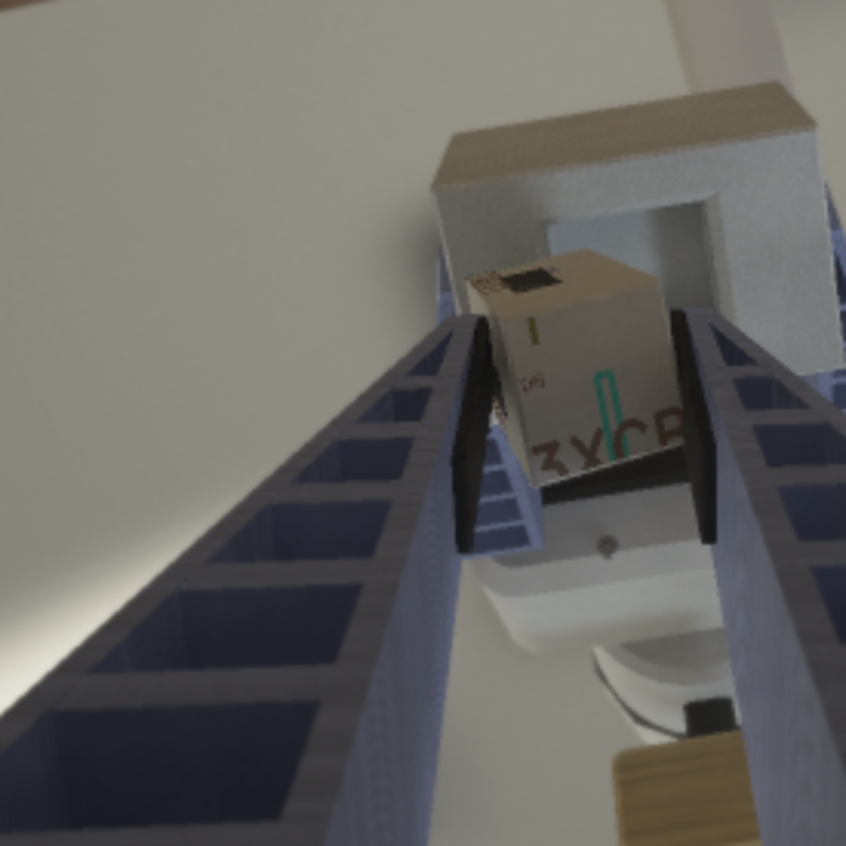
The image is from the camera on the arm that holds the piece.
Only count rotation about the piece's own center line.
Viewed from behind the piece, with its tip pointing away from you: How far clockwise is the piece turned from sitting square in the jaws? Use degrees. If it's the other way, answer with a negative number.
-10

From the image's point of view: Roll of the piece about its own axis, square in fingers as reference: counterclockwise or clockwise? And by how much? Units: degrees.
counterclockwise, 10°

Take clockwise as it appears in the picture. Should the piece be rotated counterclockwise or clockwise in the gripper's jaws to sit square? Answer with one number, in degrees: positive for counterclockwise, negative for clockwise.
-10
